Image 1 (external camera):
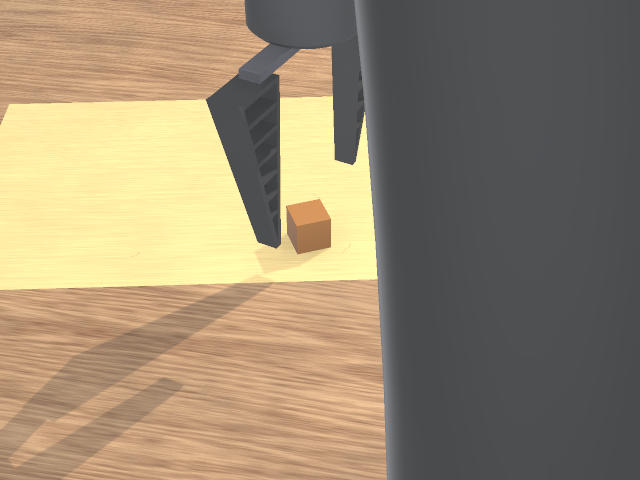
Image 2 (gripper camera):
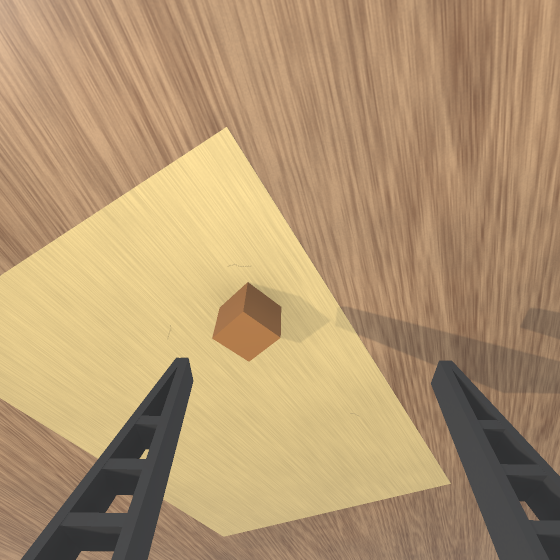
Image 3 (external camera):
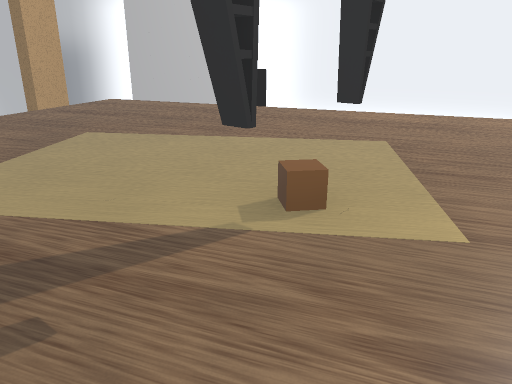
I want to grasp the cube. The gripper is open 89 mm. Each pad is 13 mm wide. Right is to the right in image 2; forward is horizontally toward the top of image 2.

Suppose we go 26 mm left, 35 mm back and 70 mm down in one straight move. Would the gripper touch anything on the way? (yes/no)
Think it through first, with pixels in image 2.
Path of the gripper's tip: (312, 370) to (257, 317)
Height above the table: 57 mm to -13 mm
After 69 mm, a finger hits the table at (179, 332).
Answer: yes
